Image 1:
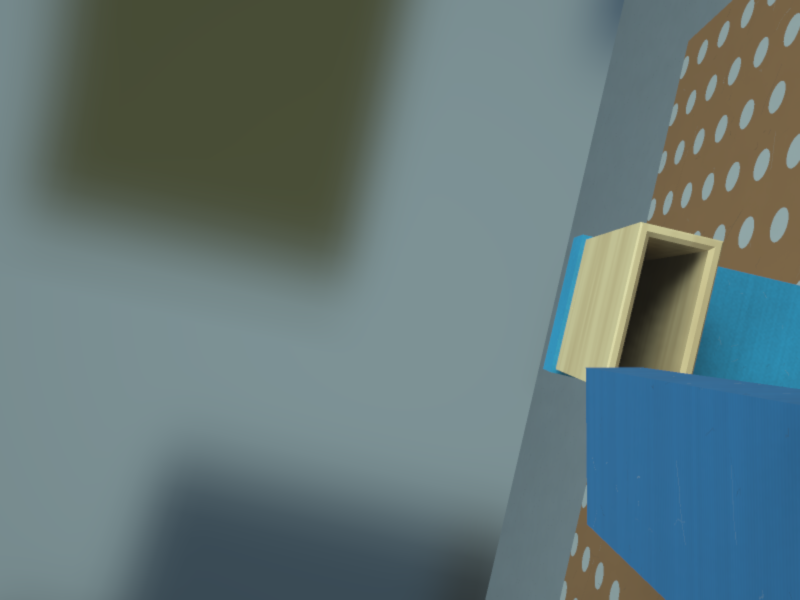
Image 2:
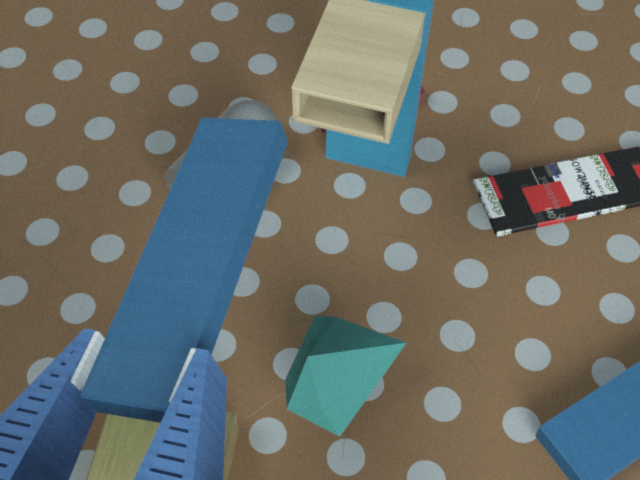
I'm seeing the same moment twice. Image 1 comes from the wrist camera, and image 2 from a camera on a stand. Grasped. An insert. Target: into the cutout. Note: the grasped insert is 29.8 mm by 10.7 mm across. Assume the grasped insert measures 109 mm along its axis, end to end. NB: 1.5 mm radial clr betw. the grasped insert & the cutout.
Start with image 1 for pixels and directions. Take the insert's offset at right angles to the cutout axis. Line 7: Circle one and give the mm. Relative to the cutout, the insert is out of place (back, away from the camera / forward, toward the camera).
Forward, toward the camera, 10 mm
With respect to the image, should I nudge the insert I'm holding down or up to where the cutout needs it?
up
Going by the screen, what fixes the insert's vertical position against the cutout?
Bring it higher
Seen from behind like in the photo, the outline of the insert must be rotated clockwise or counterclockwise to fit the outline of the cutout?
clockwise
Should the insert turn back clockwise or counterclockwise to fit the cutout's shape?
clockwise
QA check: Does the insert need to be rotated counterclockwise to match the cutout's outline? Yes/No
No
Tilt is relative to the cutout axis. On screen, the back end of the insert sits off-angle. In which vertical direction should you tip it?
Down
